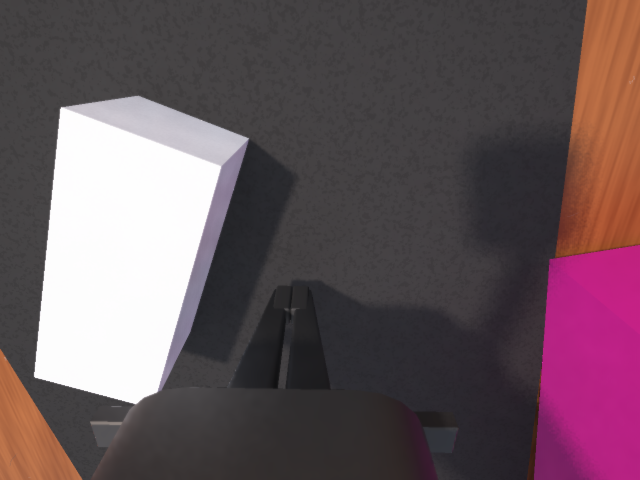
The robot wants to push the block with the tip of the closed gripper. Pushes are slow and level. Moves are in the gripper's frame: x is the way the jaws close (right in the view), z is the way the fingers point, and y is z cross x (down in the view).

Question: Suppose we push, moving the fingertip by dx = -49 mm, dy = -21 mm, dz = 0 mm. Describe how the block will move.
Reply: It slides along with almost no turn.

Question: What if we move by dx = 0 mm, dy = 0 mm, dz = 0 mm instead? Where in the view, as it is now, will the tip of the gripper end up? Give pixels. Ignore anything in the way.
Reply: (292, 292)

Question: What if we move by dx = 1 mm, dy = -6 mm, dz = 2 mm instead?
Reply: (296, 278)

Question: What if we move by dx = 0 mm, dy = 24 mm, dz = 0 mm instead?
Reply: (293, 336)
